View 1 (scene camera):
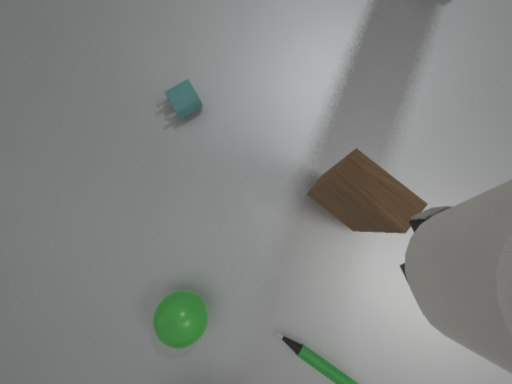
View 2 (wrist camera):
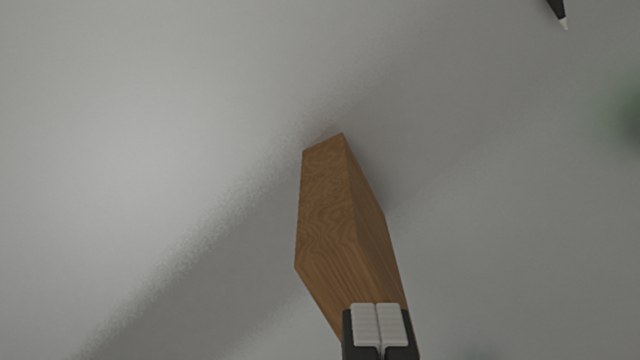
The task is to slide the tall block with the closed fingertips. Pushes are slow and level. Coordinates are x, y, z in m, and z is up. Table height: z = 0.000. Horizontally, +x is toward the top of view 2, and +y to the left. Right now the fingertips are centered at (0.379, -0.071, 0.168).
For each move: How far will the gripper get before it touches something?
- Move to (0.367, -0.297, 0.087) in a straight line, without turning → All the way
